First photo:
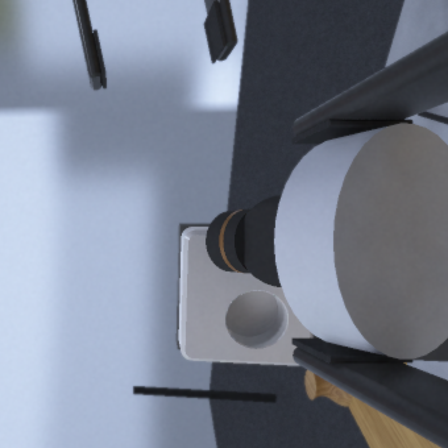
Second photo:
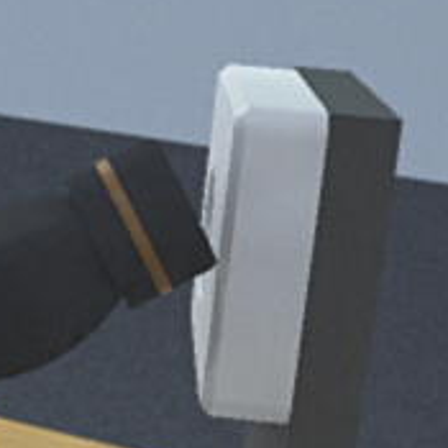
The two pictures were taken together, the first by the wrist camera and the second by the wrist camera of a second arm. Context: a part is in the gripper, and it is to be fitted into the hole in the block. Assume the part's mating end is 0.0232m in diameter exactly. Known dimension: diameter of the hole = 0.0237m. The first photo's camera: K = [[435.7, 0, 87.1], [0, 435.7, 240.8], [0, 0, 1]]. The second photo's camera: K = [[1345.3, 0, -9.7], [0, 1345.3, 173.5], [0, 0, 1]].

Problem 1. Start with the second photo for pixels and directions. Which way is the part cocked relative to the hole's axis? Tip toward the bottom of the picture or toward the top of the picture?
Up

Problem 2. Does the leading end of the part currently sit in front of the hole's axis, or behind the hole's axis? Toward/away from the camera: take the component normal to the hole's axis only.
In front

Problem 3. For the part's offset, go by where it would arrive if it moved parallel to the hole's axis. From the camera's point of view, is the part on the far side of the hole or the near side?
The near side
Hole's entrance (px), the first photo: (256, 319)
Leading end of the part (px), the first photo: (228, 241)
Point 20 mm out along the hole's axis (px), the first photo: (270, 337)
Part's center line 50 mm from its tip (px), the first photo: (354, 241)
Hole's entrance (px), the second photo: (206, 233)
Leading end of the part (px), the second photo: (185, 200)
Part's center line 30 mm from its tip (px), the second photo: (17, 284)
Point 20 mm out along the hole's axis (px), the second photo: (97, 222)
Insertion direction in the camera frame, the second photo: [0.99, 0.10, -0.10]
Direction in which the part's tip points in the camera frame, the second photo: [0.89, -0.45, -0.07]
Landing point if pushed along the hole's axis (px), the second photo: (223, 204)
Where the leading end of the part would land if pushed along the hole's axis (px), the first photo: (225, 239)

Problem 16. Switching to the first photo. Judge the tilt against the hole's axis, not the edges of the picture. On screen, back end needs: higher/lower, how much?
Lower, 8°

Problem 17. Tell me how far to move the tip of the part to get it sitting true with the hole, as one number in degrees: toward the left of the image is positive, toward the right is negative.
-31°
